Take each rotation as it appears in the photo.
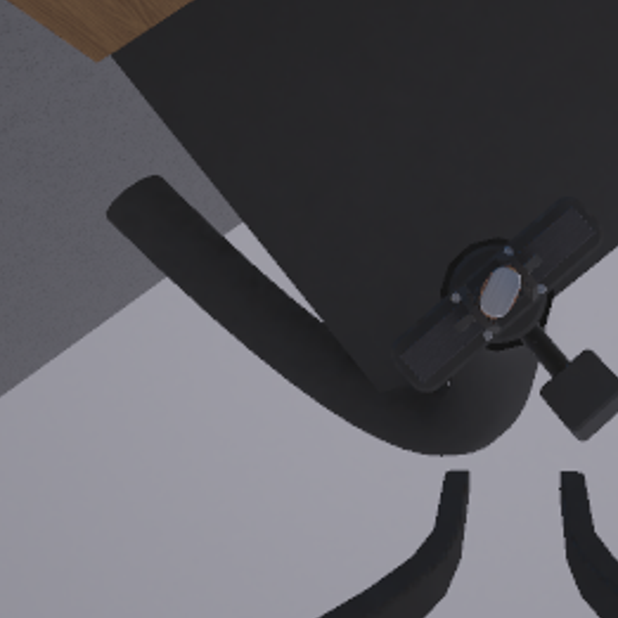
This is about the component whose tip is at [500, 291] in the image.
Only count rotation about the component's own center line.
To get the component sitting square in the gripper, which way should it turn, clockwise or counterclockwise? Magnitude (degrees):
Clockwise, 24°
